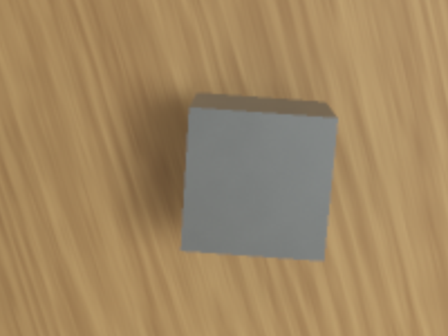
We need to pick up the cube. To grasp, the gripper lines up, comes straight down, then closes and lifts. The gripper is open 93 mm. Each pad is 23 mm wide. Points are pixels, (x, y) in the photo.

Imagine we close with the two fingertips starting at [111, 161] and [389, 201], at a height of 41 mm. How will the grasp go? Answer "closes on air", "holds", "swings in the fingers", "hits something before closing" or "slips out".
holds
